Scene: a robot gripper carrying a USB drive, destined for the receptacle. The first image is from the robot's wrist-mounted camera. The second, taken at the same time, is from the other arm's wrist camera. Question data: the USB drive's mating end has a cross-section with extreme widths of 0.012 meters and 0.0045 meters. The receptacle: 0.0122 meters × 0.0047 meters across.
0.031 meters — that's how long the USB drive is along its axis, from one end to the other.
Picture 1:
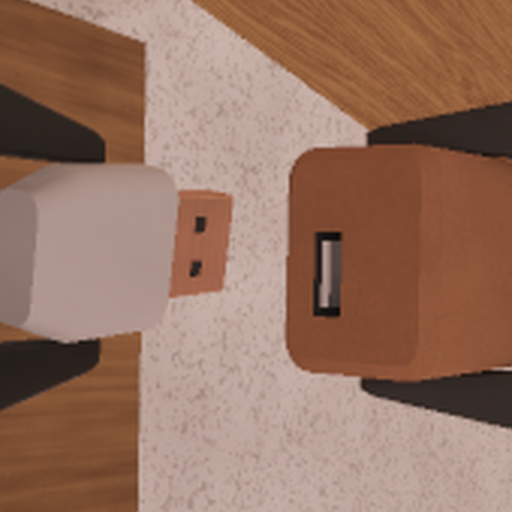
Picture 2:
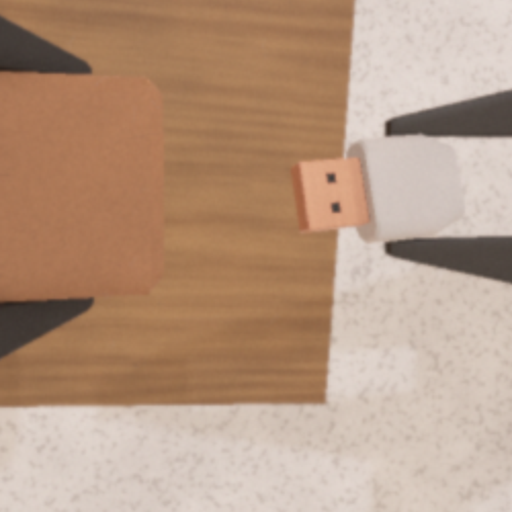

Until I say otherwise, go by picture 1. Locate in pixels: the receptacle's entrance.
(327, 274)
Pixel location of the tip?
(216, 240)
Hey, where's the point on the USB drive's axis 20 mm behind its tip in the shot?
(93, 250)
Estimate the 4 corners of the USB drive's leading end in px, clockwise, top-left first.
(208, 189), (235, 195), (224, 291), (197, 283)
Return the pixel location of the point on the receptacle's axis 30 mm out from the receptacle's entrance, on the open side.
(186, 274)
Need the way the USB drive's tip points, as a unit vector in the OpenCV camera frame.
[0.57, -0.06, 0.82]
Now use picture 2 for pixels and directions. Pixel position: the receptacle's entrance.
(147, 174)
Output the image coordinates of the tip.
(298, 198)
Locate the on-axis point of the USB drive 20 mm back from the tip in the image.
(399, 187)
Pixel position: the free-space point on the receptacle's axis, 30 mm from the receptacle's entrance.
(315, 174)
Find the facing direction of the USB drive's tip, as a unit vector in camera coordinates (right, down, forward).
[-0.93, 0.09, -0.35]
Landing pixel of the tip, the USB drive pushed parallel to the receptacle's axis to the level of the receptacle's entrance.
(148, 199)
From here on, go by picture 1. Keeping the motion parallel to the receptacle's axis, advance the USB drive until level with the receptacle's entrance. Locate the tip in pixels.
(337, 244)
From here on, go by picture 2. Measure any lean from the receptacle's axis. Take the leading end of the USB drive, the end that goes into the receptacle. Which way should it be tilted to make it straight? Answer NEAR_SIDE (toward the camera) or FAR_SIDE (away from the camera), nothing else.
FAR_SIDE
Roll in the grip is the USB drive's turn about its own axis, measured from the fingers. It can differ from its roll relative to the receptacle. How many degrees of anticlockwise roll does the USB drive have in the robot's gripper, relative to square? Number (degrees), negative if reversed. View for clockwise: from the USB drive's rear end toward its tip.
-11
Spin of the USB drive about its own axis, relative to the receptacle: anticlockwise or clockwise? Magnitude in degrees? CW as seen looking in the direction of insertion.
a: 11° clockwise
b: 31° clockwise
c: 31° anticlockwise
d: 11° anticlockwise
a
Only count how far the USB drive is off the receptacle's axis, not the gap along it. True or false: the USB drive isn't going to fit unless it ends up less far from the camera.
False
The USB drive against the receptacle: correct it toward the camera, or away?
away
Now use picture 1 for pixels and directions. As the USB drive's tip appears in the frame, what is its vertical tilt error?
Tip tilted up
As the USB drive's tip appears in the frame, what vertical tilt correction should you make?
Tip tilted down
